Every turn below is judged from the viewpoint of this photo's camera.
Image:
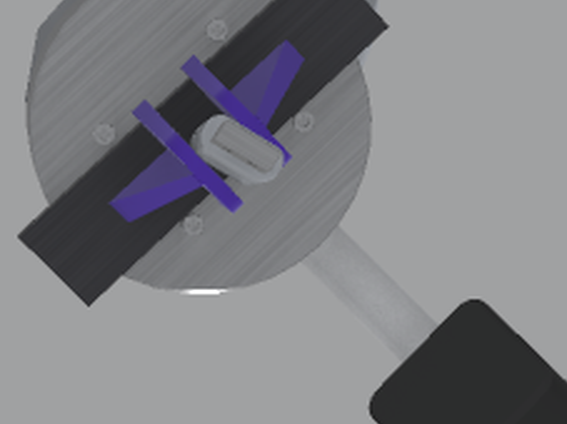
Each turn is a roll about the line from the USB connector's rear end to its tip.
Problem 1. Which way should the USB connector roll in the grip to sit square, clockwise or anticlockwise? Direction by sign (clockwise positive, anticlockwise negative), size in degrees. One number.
15
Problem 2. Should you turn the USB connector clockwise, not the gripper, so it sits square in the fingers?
Yes
